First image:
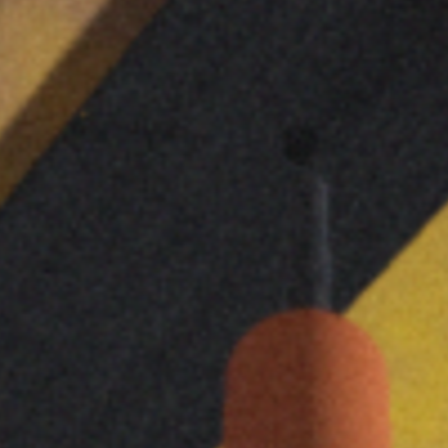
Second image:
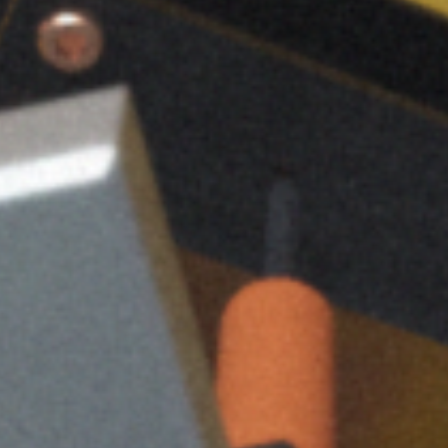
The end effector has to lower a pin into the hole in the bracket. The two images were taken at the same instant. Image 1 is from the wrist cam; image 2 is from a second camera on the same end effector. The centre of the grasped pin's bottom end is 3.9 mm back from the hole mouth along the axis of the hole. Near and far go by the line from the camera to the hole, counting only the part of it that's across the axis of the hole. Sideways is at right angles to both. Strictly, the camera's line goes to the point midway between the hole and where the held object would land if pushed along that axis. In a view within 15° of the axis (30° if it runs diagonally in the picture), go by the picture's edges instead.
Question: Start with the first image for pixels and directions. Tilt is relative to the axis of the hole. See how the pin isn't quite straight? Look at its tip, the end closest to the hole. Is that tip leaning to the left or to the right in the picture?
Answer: Left

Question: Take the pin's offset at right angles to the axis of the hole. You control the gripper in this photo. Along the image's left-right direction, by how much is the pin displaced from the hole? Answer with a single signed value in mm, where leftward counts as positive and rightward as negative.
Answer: -1.1 mm

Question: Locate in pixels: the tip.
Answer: (306, 169)

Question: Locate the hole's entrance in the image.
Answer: (299, 144)

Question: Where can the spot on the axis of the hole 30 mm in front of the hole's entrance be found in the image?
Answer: (203, 344)

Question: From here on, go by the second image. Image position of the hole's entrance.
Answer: (286, 167)

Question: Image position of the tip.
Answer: (284, 180)

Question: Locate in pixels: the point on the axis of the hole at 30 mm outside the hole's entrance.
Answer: (288, 376)

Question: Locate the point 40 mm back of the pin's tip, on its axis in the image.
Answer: (275, 401)

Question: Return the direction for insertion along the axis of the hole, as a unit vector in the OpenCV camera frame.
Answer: [-0.05, -0.58, 0.81]

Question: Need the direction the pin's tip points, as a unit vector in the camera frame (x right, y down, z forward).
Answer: [-0.04, -0.43, 0.90]

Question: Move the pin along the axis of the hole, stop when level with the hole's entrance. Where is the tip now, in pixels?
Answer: (283, 155)

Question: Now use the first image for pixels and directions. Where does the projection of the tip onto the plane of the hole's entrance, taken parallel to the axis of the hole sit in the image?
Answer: (317, 146)
